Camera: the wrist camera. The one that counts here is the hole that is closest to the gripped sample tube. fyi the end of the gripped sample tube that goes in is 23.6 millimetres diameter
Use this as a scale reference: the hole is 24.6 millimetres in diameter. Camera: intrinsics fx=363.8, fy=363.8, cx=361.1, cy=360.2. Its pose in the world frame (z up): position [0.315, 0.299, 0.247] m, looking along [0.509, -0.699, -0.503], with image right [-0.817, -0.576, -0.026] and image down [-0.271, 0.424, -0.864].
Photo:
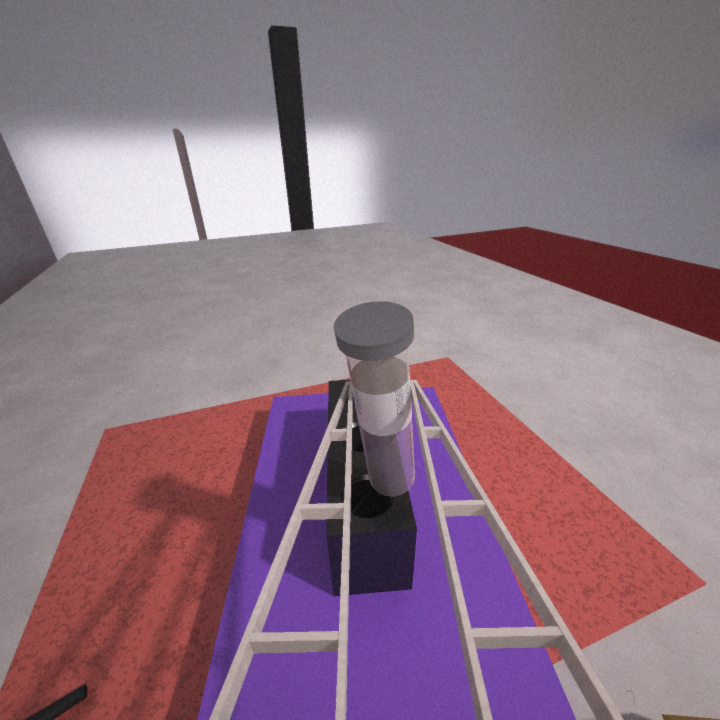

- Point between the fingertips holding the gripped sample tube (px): [381, 384]
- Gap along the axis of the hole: 14 mm
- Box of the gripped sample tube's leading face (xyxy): [371, 459, 412, 495]
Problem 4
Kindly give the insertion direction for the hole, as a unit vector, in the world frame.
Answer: [0.00, 0.00, -1.00]
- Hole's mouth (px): [367, 495]
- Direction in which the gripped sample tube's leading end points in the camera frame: [0.12, 0.77, 0.62]
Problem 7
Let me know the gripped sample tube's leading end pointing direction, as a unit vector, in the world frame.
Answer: [0.01, -0.18, -0.98]
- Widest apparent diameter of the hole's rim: 46 px
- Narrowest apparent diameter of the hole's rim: 38 px
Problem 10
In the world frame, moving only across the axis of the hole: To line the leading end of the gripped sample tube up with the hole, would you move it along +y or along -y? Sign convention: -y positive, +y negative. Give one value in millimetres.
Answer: -7
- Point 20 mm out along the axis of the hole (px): [366, 468]
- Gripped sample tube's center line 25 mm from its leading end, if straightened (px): [392, 439]
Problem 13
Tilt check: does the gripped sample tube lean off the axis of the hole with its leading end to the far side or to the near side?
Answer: Far side
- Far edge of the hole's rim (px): [368, 477]
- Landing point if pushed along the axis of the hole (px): [391, 494]
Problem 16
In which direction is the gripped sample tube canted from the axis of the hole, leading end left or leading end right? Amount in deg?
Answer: 5 degrees right
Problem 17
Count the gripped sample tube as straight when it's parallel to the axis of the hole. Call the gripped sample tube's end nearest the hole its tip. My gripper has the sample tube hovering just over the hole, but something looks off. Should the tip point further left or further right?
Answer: Further left.
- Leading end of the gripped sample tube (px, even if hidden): [392, 476]
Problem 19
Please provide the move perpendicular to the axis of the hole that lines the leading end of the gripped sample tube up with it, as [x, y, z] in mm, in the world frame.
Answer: [10.5, 7.5, 0.0]
